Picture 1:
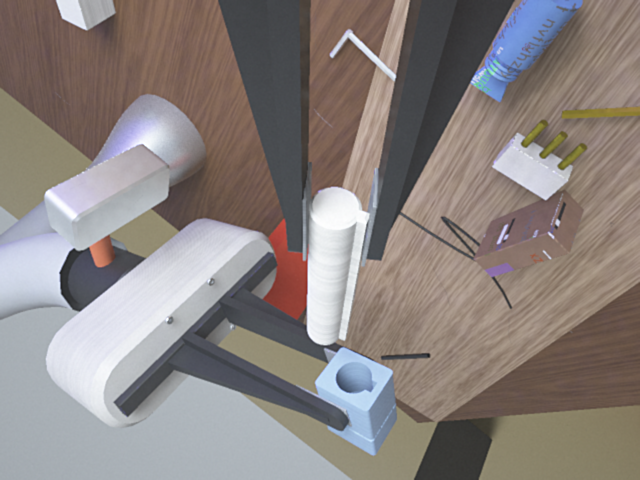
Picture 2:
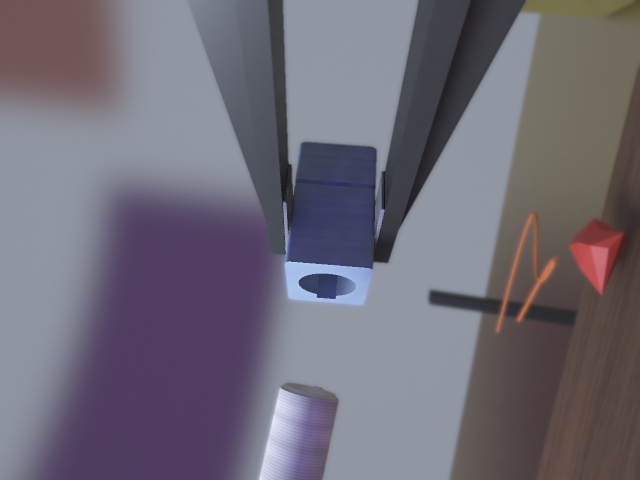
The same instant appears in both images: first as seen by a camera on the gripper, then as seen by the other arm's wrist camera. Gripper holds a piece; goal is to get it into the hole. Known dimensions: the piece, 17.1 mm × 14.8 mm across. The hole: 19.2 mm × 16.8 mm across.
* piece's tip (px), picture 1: (324,329)
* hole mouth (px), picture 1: (353,377)
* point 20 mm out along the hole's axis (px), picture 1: (348,350)
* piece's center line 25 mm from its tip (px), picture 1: (326,303)
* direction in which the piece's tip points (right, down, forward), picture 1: [-0.01, 0.55, 0.84]
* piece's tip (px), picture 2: (310,389)
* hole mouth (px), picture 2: (327,285)
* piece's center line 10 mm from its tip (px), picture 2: (301,431)
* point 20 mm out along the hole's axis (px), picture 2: (321,353)
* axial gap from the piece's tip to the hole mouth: 31.4 mm
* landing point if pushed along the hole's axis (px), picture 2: (320,271)
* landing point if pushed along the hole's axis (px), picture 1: (334,372)
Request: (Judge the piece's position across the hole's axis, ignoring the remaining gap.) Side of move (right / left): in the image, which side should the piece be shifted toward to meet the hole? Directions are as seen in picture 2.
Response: Right
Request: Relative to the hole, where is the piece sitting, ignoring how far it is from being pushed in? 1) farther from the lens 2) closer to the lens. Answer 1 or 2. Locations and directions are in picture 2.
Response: 2
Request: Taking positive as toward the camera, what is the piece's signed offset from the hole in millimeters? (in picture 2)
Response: +9.2 mm
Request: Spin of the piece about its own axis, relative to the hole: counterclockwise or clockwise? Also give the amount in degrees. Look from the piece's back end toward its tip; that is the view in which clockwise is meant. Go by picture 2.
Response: 12° counterclockwise
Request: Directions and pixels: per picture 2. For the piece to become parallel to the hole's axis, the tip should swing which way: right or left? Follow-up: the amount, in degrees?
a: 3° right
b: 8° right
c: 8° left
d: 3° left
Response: c
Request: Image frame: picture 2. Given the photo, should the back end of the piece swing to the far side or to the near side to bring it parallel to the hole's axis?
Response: near side
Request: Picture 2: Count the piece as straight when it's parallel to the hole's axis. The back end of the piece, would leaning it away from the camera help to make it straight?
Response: No
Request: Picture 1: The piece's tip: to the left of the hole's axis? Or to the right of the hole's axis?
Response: left
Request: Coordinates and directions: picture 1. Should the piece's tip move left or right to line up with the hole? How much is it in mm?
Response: 8.2 mm right
